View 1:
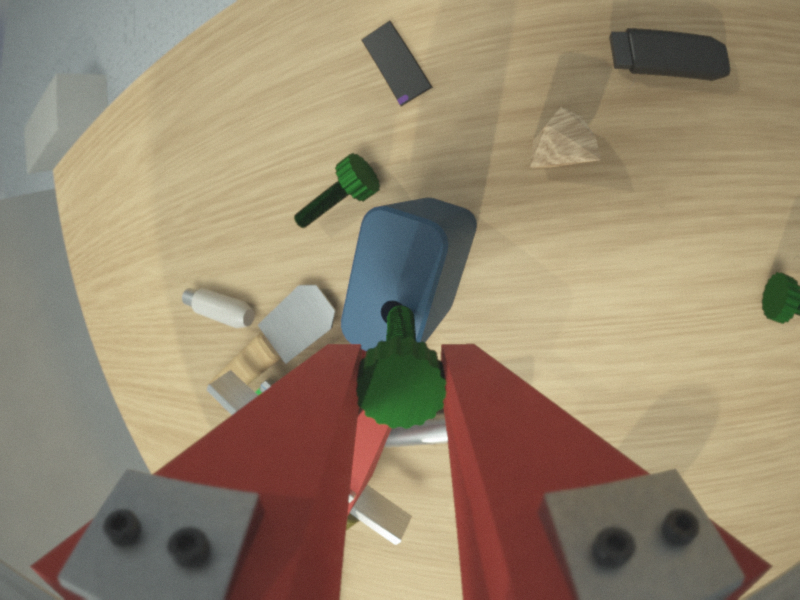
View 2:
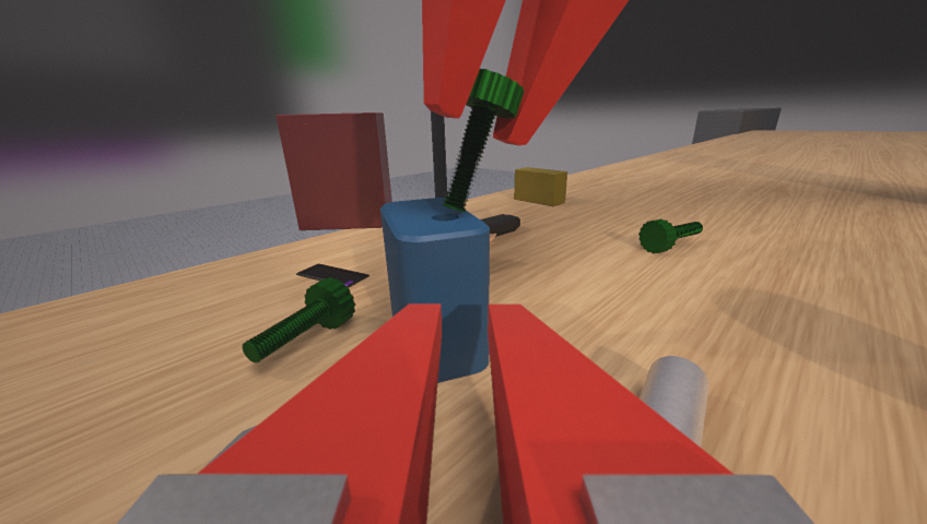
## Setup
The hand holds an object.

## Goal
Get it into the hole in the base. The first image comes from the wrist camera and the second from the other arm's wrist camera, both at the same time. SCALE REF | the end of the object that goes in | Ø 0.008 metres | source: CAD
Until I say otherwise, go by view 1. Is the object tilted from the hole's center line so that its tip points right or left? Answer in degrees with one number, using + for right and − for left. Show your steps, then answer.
Tip at [401, 317]
30 mm back along its center line: [401, 371]
If it were straight, that would be at [354, 361]
The difference has a component of 43.9 px right
At about 4.11 px/mm, that's 43.9 / 4.11 = 10.7 mm
Its rear end leans asin(10.7 / 30) = 21° that way, so its tip points left
Final answer: -21

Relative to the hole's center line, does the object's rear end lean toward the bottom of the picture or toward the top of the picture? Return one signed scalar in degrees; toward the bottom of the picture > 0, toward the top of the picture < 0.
3
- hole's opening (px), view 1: [393, 313]
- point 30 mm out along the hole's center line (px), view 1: [346, 355]
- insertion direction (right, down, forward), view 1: [0.36, -0.30, 0.88]
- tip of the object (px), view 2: [453, 208]
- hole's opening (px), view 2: [445, 217]
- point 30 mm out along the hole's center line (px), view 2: [440, 113]
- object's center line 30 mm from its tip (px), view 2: [483, 111]
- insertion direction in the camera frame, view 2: [0.02, 0.93, 0.38]
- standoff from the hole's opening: 2.3 mm
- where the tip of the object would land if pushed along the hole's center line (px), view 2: [453, 215]
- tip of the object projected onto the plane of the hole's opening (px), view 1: [403, 314]

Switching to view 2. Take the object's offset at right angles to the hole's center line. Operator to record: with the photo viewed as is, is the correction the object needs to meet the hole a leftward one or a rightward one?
Leftward

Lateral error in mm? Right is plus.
2.7 mm
